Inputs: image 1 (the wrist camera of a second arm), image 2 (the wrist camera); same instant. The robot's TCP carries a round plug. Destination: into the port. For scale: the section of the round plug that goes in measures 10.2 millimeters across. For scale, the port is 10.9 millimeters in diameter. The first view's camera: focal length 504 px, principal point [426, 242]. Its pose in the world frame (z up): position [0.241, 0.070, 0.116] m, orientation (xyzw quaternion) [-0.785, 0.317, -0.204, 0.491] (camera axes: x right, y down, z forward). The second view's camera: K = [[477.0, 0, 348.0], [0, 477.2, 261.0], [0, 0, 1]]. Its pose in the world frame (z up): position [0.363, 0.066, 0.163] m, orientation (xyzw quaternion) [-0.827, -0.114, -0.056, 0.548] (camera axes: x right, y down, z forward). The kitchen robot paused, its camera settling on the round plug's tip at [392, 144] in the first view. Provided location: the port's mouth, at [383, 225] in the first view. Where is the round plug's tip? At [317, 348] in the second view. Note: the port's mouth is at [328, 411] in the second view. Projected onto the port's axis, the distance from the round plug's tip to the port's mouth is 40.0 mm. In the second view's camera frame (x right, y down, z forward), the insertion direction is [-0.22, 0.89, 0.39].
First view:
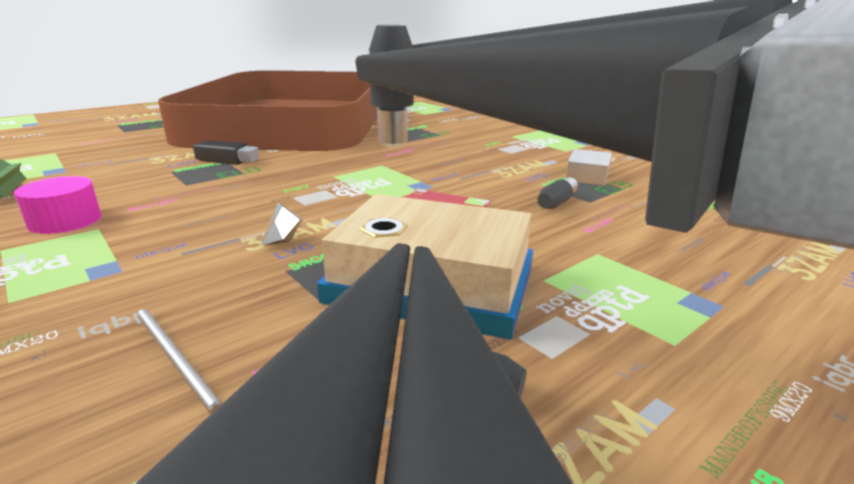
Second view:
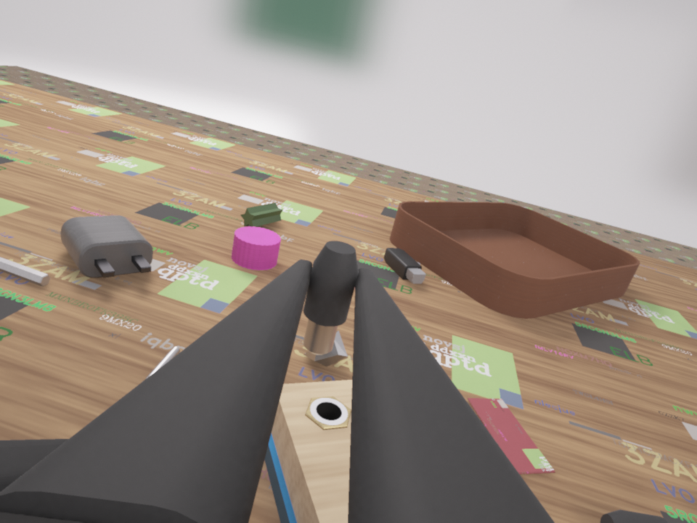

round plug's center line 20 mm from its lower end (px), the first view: [391, 85]
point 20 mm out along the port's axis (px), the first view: [382, 180]
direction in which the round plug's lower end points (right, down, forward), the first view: [-0.02, 0.90, 0.44]
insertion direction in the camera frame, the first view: [-0.01, 0.90, 0.43]
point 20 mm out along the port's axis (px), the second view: [339, 371]
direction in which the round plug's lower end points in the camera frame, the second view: [-0.22, 0.89, 0.40]
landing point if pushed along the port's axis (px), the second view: [296, 436]
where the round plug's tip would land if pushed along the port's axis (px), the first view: [394, 246]
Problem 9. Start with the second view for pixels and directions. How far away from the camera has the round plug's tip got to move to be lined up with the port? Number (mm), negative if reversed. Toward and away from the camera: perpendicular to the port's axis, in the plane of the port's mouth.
+17.8
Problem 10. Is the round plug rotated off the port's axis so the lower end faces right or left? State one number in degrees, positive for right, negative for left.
0
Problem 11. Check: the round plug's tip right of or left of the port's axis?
left
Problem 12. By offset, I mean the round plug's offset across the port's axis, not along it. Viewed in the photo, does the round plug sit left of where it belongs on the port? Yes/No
Yes
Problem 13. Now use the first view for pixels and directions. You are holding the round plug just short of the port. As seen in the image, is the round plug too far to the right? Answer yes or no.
Yes
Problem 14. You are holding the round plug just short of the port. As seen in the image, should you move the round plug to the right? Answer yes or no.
No
